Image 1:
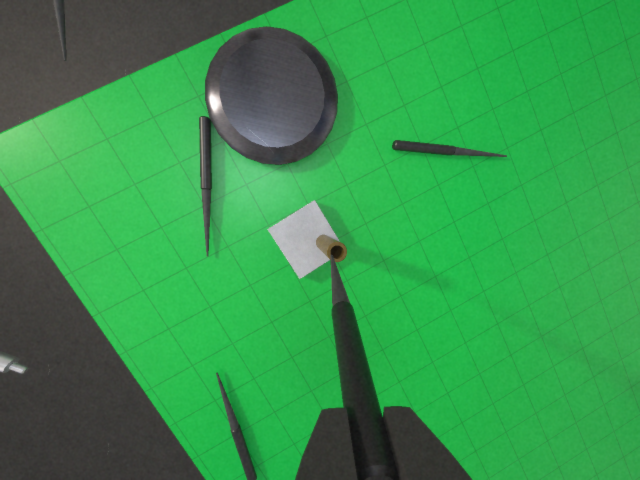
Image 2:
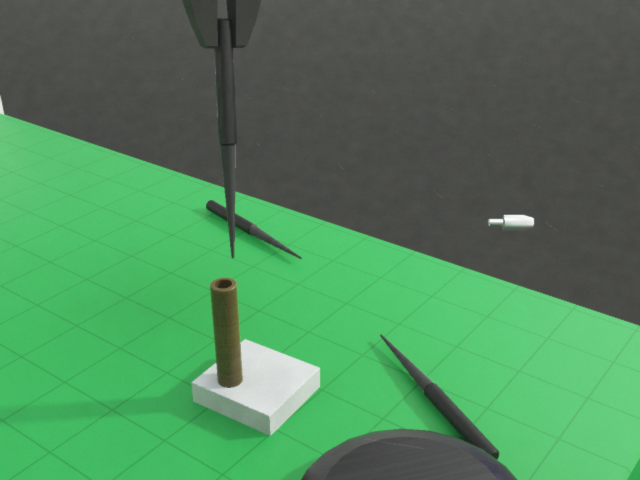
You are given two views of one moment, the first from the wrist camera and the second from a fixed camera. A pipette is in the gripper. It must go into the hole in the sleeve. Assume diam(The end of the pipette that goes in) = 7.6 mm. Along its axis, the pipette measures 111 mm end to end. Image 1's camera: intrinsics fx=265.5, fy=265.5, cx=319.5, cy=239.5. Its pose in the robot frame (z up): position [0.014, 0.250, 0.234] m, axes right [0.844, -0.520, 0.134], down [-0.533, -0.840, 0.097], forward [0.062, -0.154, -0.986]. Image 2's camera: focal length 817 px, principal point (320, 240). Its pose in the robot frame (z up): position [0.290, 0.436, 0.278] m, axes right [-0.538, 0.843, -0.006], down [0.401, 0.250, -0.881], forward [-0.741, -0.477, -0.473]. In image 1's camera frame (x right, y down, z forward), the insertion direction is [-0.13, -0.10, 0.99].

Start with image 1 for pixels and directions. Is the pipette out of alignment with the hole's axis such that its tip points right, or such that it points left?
Right
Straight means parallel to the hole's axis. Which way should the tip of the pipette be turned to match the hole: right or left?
Left
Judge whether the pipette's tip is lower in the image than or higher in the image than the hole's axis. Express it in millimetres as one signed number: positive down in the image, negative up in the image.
0
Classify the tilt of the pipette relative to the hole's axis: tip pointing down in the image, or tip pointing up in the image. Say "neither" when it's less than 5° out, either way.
Up
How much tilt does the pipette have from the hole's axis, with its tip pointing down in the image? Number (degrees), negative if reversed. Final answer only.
-13.2
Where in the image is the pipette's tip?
(331, 255)
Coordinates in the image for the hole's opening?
(337, 252)
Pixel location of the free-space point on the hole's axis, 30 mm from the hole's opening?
(348, 260)
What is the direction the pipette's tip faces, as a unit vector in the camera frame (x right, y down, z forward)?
[-0.03, -0.32, 0.95]
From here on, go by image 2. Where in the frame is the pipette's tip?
(232, 257)
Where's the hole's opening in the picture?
(223, 283)
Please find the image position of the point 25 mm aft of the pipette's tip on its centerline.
(230, 207)
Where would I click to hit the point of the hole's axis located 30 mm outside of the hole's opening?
(219, 229)
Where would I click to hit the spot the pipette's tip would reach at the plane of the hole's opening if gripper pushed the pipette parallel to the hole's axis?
(234, 280)
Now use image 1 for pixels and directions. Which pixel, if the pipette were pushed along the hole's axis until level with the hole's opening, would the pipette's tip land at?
(328, 252)
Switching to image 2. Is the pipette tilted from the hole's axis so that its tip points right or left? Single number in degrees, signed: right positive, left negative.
-1.2
